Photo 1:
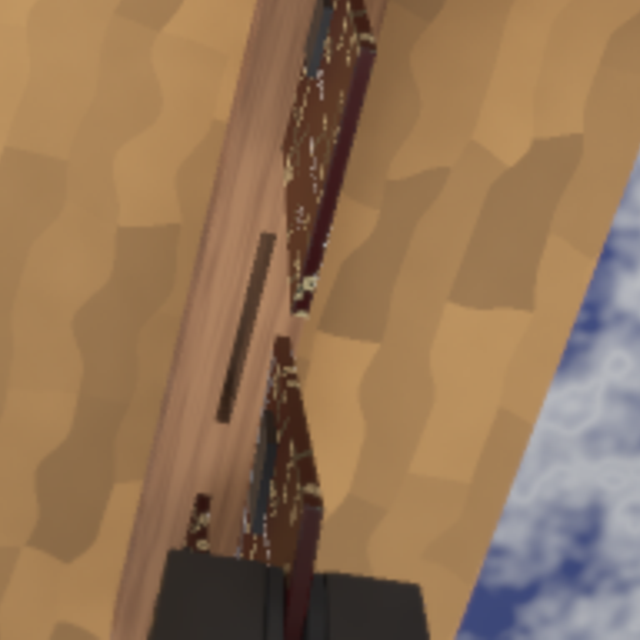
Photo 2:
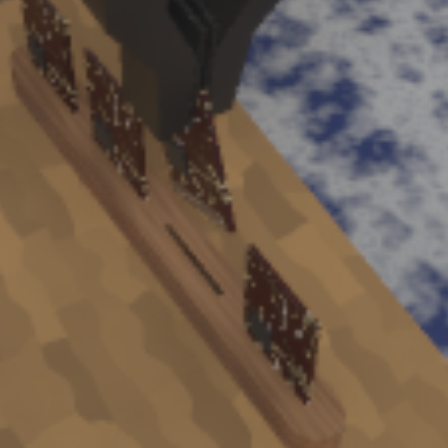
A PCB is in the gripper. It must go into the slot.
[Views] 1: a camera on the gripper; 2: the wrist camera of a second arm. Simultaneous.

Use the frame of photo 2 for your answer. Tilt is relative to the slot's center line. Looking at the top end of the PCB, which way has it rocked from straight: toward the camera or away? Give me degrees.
Away from the camera, 15°

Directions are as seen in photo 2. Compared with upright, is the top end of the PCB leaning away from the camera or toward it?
away

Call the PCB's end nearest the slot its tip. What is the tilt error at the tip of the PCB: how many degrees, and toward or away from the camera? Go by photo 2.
15° toward the camera

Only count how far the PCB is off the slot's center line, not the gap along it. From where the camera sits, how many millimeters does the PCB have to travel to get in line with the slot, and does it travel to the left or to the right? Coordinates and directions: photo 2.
2.8 mm, to the left

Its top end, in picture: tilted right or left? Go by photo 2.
left
